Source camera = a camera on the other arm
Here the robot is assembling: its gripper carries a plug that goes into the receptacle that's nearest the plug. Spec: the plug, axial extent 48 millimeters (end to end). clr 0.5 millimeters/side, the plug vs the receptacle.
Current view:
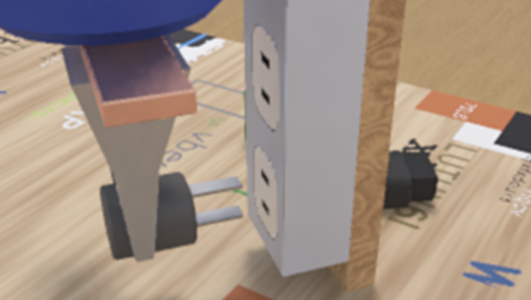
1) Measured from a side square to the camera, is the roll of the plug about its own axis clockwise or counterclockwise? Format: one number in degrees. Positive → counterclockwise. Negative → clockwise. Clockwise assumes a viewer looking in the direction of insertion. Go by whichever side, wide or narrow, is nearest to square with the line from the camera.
-35

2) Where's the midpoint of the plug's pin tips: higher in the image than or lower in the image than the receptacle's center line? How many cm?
0.0 cm

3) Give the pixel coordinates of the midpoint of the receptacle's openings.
(265, 193)

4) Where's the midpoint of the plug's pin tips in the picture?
(240, 196)

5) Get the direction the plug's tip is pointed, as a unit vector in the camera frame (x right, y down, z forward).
[0.94, -0.18, 0.28]

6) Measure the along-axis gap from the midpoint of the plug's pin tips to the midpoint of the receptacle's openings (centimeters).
0.9 cm

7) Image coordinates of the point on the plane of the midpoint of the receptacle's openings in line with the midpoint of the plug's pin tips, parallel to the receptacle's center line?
(265, 191)

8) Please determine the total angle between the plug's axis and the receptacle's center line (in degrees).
0°
